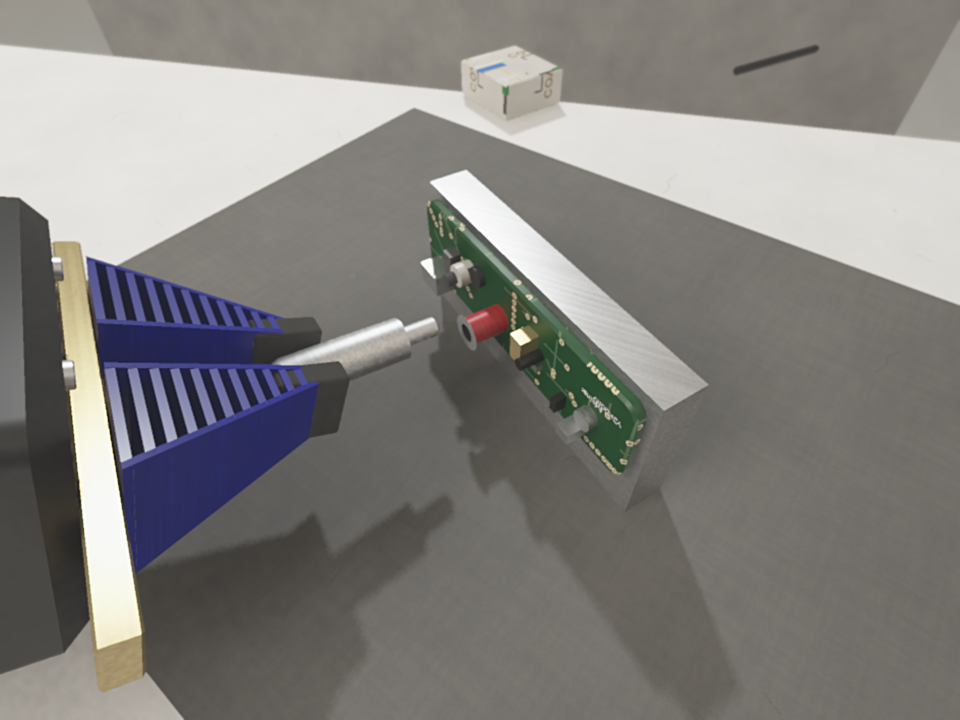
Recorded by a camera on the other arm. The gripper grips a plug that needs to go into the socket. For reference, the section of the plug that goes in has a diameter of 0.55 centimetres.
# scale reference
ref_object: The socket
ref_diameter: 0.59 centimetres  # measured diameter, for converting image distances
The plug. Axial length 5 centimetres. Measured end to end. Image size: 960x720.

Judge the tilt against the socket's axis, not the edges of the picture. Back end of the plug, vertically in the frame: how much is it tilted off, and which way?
3°, up

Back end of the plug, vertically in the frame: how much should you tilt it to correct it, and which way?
3°, down

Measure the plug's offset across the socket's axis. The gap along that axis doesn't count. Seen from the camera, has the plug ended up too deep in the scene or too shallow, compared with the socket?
Too shallow

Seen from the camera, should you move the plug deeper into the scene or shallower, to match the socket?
Deeper

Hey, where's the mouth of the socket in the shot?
(466, 332)

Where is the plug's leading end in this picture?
(436, 325)

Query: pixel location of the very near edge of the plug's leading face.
(438, 324)

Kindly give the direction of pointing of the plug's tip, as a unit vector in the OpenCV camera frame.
[0.83, -0.34, 0.45]

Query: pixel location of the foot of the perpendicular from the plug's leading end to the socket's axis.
(440, 344)

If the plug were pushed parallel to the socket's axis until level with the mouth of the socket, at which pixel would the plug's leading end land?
(463, 314)

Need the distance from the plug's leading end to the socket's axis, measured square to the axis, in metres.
0.007 m
